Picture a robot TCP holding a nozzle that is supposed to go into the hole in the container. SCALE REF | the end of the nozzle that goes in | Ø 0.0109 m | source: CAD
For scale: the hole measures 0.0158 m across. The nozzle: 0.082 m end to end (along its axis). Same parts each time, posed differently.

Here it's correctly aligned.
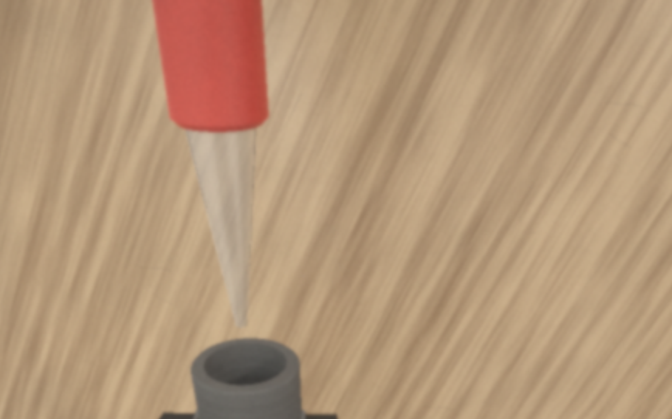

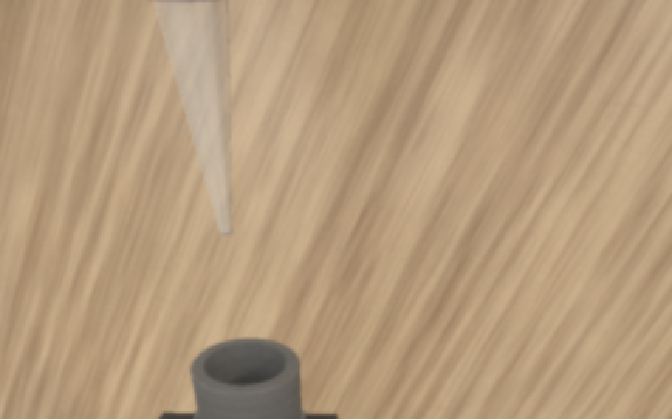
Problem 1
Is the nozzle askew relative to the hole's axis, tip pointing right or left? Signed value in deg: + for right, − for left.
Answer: 2.3
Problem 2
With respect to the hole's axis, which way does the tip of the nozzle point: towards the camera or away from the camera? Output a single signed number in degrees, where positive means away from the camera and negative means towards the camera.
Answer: -8.6
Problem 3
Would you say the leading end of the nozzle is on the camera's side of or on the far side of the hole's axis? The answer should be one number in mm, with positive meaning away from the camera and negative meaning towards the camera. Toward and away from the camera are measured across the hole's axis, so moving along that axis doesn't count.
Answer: 4.1
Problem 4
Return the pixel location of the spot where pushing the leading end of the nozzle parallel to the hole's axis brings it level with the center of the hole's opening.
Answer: (239, 352)

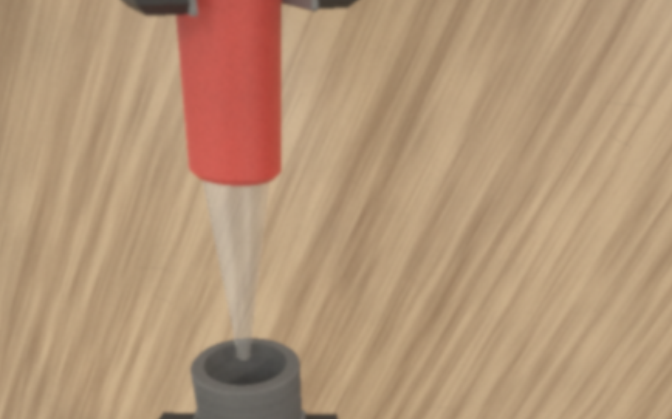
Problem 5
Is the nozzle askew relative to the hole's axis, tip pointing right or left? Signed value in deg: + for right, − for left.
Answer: -3.1
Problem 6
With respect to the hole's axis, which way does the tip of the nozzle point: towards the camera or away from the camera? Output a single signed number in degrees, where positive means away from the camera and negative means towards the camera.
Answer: -0.6
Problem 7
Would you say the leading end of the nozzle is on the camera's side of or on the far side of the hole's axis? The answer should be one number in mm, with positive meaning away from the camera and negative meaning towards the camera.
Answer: 1.8
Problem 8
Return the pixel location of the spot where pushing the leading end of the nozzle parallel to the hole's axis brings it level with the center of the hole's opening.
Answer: (243, 358)

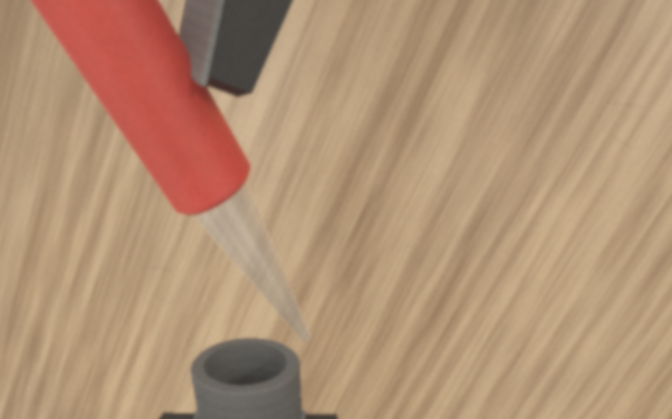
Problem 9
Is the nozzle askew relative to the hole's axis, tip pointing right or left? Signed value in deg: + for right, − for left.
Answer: 25.6
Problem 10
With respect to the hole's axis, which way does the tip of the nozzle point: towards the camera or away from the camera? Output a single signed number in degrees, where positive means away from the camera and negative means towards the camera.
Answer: 7.0
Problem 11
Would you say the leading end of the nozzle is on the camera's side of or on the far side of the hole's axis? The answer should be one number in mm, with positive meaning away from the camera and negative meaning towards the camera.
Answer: 7.8
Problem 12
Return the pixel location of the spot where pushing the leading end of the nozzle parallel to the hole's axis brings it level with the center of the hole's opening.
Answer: (306, 340)
